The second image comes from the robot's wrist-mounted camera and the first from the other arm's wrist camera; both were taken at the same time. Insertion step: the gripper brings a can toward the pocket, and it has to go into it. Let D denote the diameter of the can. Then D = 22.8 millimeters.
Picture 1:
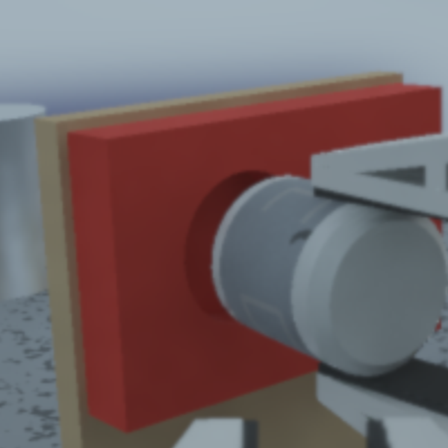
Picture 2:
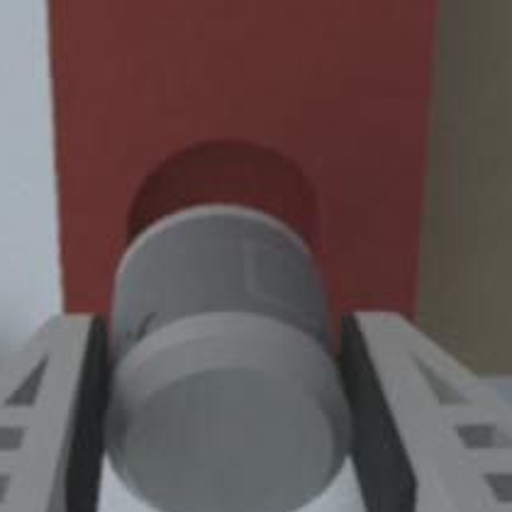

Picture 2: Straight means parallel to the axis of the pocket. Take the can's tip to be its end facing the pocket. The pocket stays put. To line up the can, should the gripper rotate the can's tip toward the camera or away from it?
Rotate the tip 8° away from the camera.

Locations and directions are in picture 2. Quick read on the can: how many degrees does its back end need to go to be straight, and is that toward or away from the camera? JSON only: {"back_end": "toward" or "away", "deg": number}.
{"back_end": "toward", "deg": 8}

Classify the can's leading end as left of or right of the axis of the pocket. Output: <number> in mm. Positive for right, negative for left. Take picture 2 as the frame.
-1.7

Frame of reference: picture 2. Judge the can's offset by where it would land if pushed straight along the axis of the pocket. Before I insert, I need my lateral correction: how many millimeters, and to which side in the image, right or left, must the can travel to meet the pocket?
1.7 mm, right
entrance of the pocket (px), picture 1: (247, 248)
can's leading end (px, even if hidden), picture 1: (273, 252)
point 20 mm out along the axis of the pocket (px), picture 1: (338, 271)
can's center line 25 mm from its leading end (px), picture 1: (379, 289)
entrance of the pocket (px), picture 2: (225, 234)
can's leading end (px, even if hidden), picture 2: (216, 285)
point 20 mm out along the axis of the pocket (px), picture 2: (235, 308)
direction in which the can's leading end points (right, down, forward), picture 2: [0.02, -0.46, 0.89]
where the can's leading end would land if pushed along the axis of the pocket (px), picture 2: (213, 253)
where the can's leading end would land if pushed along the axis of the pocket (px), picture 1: (234, 242)

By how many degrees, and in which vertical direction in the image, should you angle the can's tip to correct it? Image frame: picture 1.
3° down

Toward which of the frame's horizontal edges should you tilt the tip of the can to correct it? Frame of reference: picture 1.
Toward the bottom edge
